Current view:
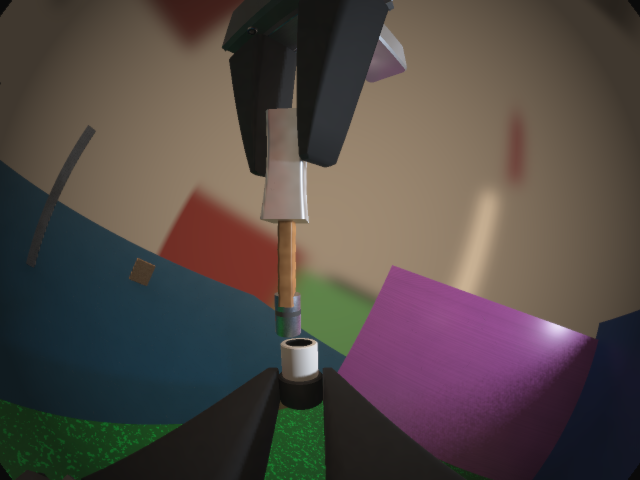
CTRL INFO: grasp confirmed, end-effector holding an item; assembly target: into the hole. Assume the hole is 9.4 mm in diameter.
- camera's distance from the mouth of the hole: 8.9 cm
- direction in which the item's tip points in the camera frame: [-0.01, 1.00, 0.01]
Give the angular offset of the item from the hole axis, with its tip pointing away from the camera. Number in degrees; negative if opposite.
8
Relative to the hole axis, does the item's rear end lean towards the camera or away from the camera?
towards
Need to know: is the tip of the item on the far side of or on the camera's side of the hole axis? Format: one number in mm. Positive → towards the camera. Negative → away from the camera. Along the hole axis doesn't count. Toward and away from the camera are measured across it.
-1.0
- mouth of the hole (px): [298, 342]
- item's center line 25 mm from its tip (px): [287, 263]
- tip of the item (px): [288, 332]
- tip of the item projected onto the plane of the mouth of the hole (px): [288, 342]
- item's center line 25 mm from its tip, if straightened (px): [286, 263]
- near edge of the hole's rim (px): [299, 346]
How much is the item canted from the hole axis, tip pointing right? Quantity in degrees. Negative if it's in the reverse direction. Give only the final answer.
-1
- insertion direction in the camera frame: [0.02, 0.99, -0.13]
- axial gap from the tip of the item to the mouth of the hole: 3.5 mm
